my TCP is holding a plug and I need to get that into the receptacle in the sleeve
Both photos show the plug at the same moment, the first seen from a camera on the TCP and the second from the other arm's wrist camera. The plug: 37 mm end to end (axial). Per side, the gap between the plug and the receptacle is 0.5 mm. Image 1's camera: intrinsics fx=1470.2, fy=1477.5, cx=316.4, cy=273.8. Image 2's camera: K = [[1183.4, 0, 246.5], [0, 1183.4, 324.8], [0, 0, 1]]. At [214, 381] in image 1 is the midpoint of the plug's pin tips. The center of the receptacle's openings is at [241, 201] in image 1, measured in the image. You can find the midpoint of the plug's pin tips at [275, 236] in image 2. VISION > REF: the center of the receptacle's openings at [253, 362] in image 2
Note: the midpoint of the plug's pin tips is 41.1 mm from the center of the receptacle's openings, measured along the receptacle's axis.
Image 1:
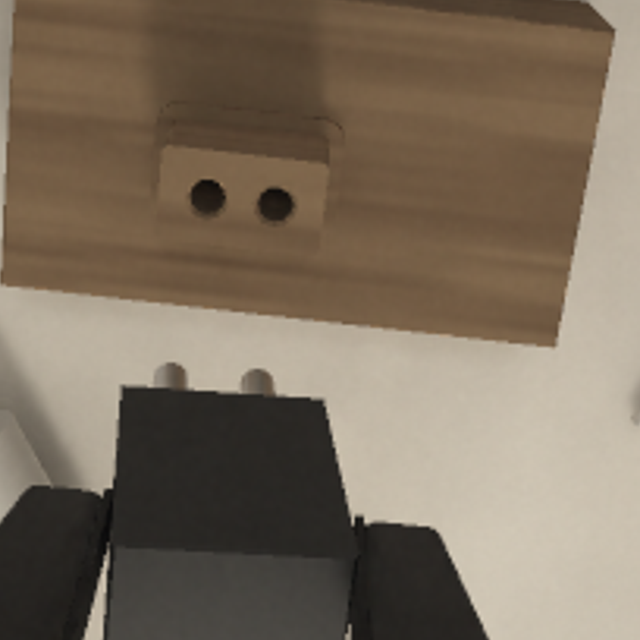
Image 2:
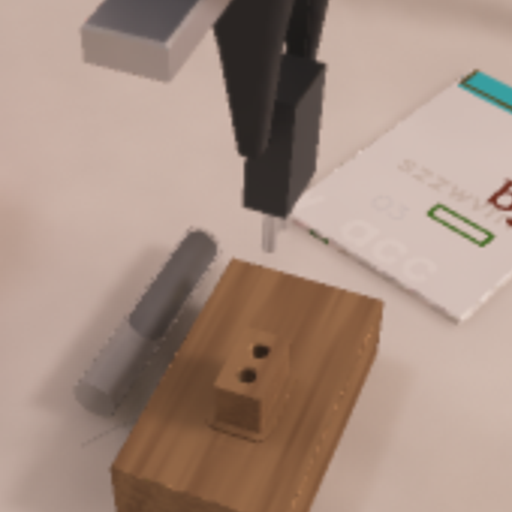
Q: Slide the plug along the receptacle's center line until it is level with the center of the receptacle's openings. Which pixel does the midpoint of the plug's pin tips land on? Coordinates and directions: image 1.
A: [237, 238]

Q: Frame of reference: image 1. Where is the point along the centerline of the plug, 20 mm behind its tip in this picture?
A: [221, 488]

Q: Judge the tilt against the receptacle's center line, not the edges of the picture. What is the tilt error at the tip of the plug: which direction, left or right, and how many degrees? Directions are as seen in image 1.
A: Left, 5.7°

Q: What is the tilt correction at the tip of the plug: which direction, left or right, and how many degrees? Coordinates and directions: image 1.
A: Right, 5.7°

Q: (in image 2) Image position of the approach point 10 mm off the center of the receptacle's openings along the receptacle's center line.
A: [253, 333]

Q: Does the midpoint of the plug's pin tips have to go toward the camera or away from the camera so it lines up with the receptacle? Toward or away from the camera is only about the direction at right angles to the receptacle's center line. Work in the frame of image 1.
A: Toward

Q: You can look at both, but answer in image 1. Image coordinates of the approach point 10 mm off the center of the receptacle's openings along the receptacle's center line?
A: [236, 228]

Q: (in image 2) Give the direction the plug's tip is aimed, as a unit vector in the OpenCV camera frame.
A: [-0.05, 0.74, 0.68]

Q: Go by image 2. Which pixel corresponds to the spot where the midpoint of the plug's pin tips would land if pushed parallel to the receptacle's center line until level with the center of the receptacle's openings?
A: [271, 367]

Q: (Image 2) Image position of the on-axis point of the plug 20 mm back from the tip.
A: [282, 154]
